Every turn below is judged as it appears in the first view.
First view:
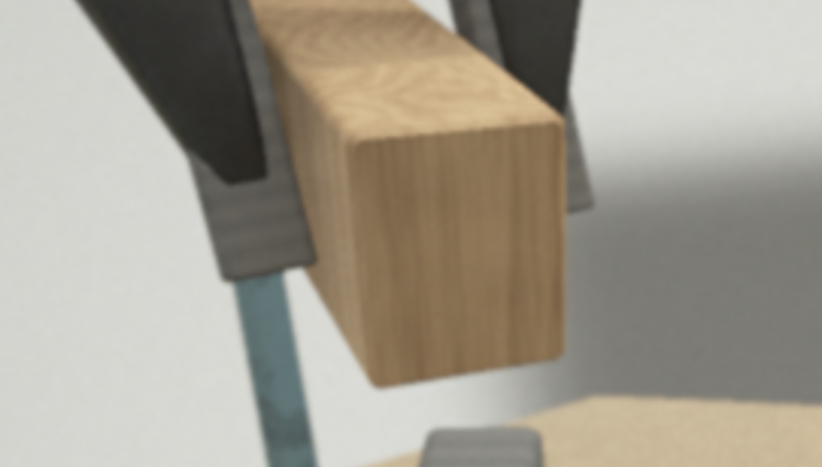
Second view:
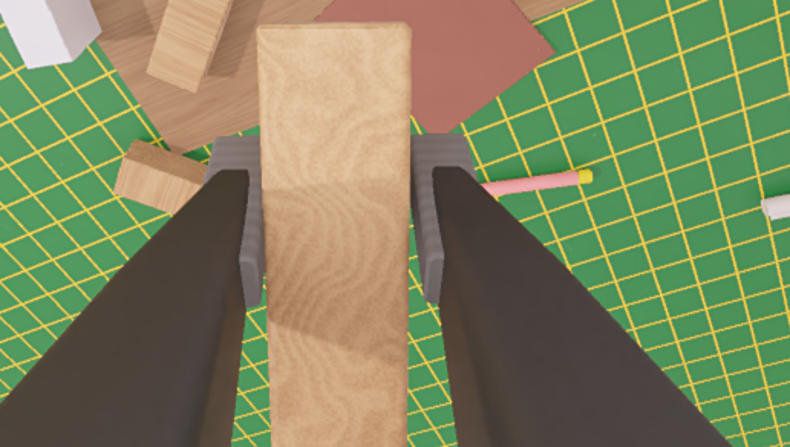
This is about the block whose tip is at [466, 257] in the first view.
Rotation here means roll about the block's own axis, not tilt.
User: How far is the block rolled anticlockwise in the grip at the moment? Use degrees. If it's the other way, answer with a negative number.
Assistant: -4
